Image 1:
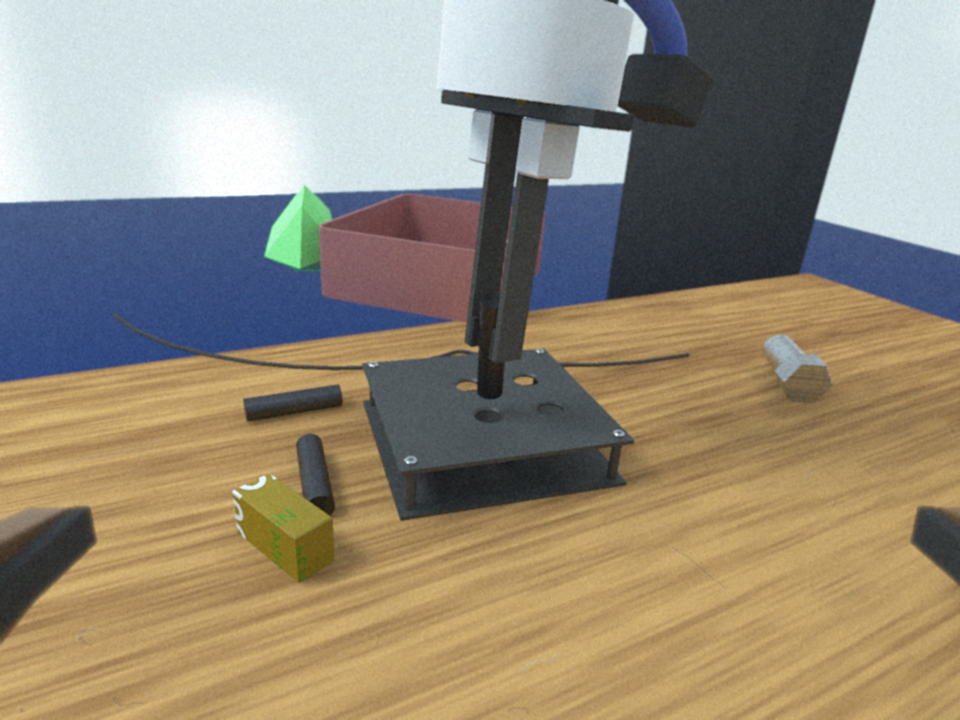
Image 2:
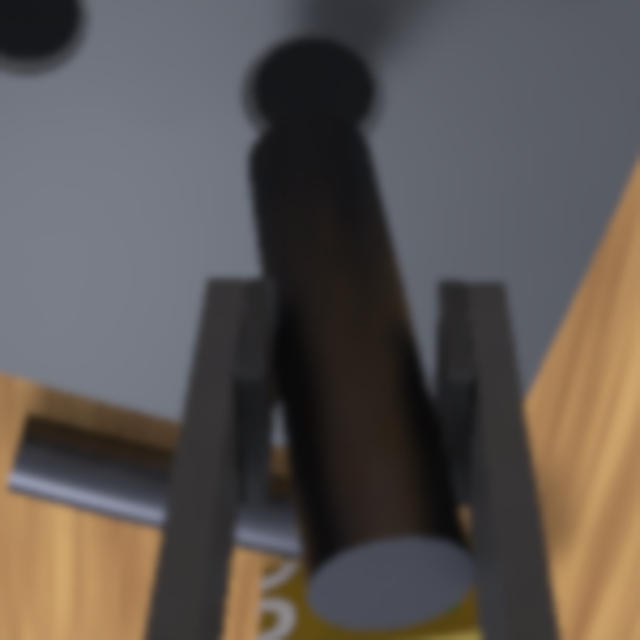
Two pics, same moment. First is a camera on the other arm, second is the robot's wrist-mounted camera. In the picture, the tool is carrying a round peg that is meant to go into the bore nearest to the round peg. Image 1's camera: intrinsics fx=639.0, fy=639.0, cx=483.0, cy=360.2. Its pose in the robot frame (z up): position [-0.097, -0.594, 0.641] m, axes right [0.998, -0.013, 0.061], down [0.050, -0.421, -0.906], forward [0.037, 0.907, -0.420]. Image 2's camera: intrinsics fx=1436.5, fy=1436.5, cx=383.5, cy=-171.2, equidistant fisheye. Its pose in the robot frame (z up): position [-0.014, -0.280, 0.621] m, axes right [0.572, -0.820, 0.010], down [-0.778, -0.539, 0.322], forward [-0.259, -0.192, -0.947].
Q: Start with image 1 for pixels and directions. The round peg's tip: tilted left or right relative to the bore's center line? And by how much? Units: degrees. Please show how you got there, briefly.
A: Tip at [489, 391]
50 mm back along its center line: [494, 302]
If it were straight, that would be at [497, 293]
The difference has a component of 1.7 px left
At about 2.24 px/mm, that's 1.7 / 2.24 = 0.8 mm
Its tail end leans asin(0.8 / 50) = 1° that way, so its tip points right
Final answer: 1° right
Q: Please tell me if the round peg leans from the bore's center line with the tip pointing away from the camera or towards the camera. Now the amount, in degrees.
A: 12° away
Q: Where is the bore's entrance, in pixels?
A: [488, 414]
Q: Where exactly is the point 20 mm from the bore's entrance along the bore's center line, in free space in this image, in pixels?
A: [491, 378]
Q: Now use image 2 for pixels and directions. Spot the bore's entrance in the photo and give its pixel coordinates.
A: [313, 96]
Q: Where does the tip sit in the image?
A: [309, 162]
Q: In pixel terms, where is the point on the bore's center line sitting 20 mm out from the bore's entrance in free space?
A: [306, 197]
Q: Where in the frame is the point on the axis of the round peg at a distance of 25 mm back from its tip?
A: [343, 340]
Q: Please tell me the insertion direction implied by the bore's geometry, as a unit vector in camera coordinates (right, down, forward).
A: [-0.01, -0.32, 0.95]
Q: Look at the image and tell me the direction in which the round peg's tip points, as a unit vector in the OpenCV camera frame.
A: [-0.16, -0.44, 0.88]
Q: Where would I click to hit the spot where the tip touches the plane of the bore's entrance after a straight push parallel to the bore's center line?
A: [313, 98]
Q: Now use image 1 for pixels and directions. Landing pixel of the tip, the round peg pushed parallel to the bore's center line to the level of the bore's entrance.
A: [488, 414]
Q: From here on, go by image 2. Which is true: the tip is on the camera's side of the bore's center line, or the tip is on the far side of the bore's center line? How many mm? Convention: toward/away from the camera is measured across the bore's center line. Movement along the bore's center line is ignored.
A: 0.2 mm to the far side
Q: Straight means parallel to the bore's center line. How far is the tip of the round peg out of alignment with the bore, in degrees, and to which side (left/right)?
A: 9 degrees, left
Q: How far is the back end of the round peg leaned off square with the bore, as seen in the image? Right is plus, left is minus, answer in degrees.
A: 9°
